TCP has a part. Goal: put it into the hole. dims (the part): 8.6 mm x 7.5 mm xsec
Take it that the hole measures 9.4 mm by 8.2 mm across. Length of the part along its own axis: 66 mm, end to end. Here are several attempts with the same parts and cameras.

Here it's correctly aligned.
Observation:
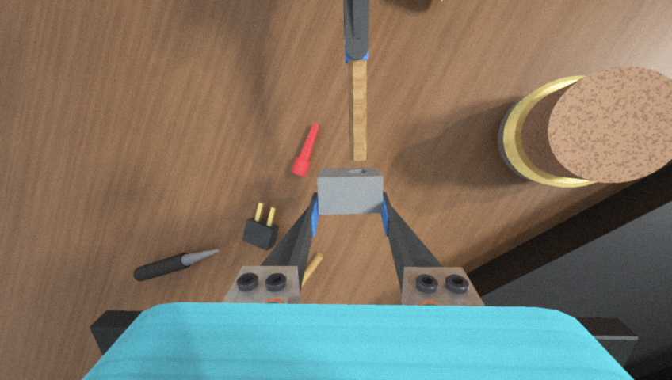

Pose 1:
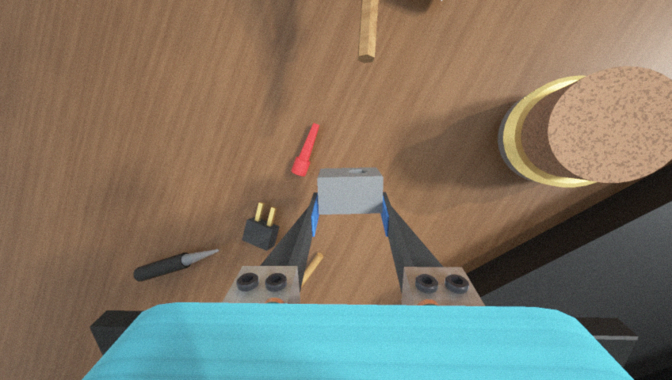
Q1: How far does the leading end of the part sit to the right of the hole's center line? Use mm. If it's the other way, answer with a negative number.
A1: 4.0
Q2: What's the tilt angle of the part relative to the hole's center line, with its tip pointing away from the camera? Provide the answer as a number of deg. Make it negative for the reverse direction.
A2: -17.1

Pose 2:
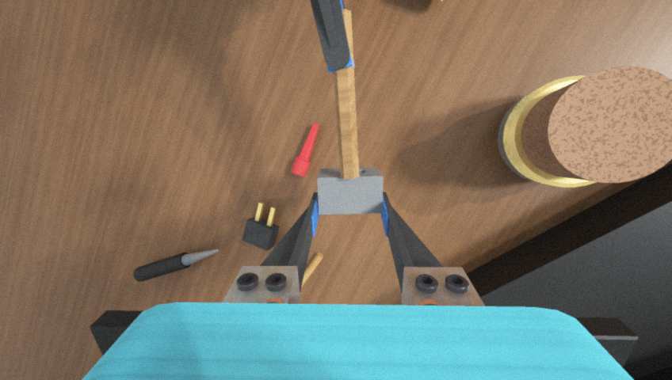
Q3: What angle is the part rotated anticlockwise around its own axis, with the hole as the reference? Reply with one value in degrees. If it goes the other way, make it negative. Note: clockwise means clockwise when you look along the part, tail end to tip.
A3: -10.8
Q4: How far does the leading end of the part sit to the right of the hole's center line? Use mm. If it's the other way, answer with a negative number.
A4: -3.8
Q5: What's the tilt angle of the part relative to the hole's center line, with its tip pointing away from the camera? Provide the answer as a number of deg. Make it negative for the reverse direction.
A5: 2.8
